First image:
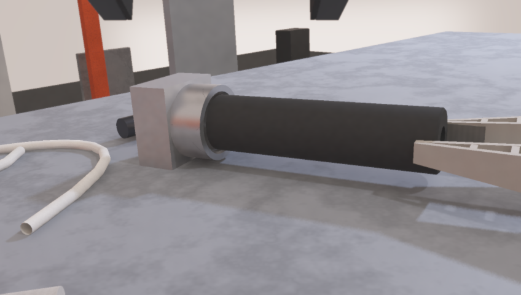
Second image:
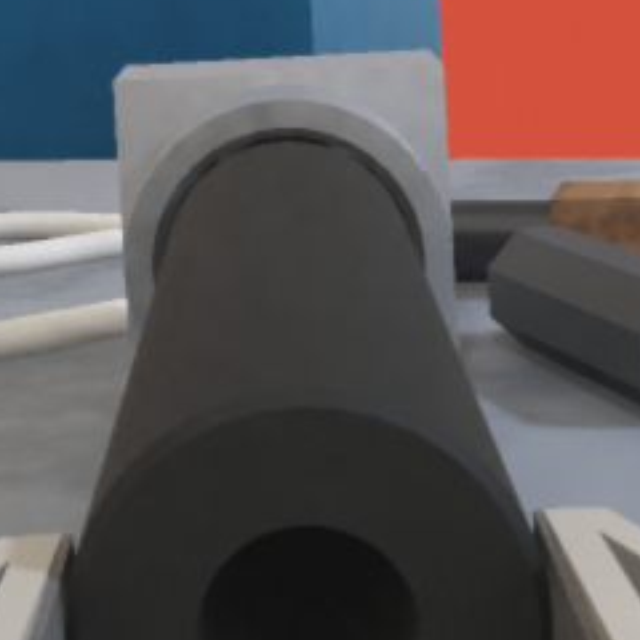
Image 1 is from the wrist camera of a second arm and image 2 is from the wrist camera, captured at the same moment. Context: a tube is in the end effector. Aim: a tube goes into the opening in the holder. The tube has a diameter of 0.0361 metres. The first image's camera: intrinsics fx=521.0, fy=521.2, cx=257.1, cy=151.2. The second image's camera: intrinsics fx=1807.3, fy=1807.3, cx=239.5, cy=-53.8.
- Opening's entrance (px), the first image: [220, 122]
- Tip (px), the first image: [221, 122]
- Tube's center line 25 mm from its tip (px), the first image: [254, 125]
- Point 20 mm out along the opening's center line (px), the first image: [247, 125]
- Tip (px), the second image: [288, 261]
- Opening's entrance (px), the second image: [288, 264]
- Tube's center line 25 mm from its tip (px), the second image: [290, 298]
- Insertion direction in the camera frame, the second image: [0.02, -0.02, 1.00]
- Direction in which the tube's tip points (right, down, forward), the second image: [0.02, -0.02, 1.00]
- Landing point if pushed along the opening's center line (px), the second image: [288, 261]
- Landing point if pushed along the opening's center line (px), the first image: [220, 122]
